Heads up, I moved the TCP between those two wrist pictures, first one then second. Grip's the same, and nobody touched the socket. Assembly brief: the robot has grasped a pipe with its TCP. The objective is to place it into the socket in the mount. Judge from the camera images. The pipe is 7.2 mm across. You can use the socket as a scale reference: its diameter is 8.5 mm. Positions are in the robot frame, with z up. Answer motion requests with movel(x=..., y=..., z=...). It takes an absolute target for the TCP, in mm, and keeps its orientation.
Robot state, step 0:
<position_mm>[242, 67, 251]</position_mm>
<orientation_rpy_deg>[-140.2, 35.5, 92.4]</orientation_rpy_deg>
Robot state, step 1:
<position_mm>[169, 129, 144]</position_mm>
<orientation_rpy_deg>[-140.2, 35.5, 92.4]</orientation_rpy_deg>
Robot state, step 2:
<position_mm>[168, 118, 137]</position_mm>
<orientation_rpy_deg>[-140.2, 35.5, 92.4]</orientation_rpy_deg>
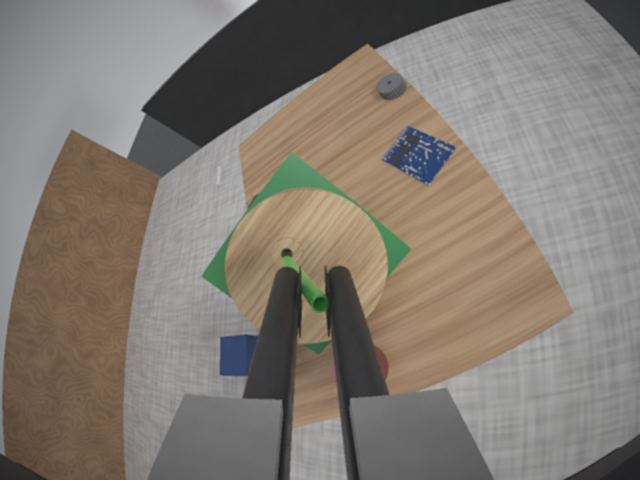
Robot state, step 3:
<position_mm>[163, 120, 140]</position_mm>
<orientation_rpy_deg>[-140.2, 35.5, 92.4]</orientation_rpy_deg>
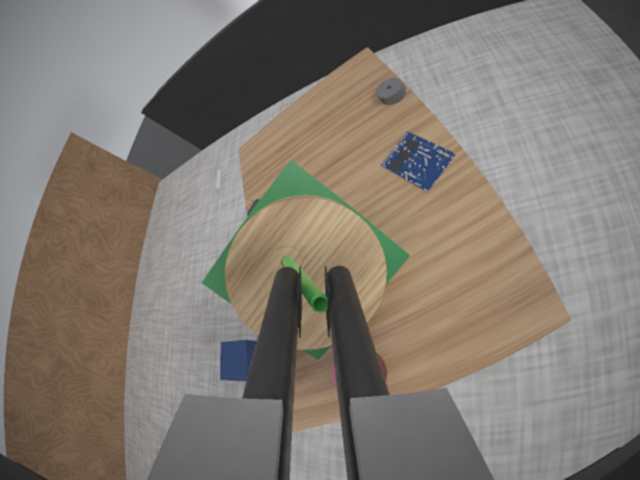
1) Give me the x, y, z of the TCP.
[163, 120, 140]
